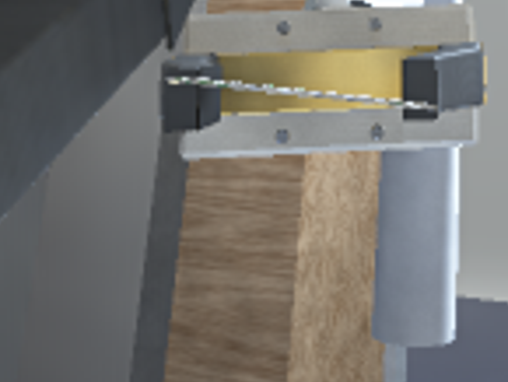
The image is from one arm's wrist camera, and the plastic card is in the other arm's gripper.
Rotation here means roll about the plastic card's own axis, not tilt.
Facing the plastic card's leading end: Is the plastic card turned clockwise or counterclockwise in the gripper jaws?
Clockwise

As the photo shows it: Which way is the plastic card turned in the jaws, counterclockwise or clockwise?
Clockwise
